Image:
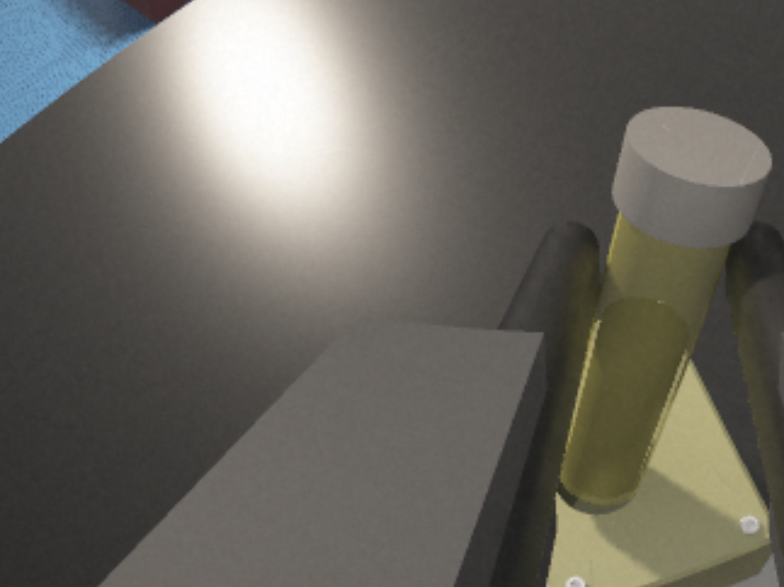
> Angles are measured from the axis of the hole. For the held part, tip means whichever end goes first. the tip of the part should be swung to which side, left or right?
right
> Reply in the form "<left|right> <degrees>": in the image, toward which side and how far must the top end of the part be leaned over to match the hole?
left 16
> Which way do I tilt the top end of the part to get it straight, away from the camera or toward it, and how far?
Toward the camera, 12 degrees
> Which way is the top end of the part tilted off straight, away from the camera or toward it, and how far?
Away from the camera, 12 degrees
